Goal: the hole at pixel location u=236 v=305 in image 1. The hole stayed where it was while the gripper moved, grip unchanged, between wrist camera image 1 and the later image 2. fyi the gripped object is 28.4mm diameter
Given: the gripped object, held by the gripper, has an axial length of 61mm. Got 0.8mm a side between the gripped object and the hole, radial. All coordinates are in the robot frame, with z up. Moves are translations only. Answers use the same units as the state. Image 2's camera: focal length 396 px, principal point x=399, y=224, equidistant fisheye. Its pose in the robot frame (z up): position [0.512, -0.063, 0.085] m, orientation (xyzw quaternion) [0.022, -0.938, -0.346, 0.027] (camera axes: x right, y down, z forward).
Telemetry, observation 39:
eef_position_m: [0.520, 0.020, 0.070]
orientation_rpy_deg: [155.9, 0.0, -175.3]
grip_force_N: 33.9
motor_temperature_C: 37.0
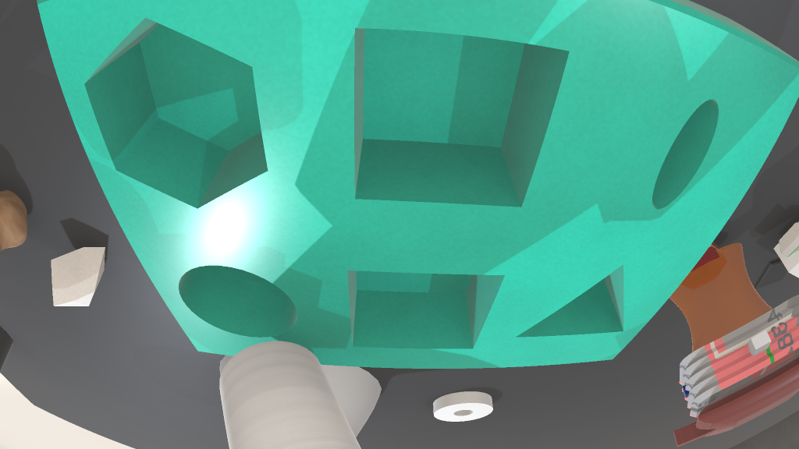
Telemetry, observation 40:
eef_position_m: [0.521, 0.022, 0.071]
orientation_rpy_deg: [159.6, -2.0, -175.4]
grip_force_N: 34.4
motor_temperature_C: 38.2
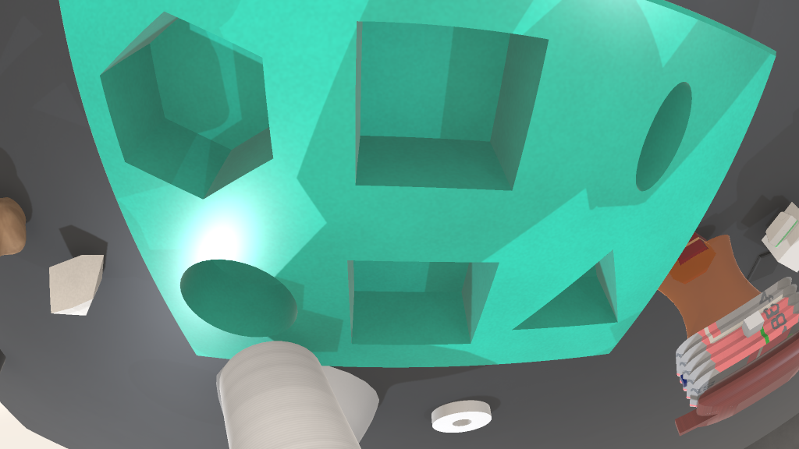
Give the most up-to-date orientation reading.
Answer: [159.6, -2.0, -175.4]
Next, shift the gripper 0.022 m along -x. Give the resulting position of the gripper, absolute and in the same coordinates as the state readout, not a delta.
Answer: [0.499, 0.022, 0.071]
